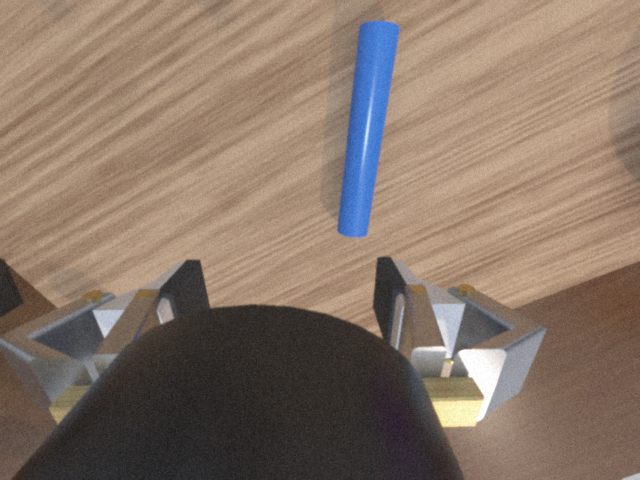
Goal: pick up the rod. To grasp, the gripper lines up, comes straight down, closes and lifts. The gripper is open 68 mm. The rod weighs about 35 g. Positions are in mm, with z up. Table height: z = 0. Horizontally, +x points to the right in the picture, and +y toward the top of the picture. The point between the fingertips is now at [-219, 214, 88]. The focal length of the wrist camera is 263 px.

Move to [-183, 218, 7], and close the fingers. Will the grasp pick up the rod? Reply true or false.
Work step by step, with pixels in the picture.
Open fingertips: [302, 213] and [401, 212]
Their height above the table: 7 mm
Way in: clear.
The fingers overlap it by 14 mm from their tips.
Width at the pads: 22 mm
Once gripped, the pads press on it head-on.
Weight: about 35 g
Center of mass: [363, 144], 44 mm horizontally from the middle of where it's gripped
The pads can hold that.
Answer: true

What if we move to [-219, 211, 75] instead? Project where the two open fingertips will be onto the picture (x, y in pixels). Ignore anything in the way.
[218, 275] and [367, 272]

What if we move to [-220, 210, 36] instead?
[237, 241] and [352, 240]

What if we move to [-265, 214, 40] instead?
[154, 239] and [275, 238]

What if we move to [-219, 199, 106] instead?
[194, 348] and [381, 344]
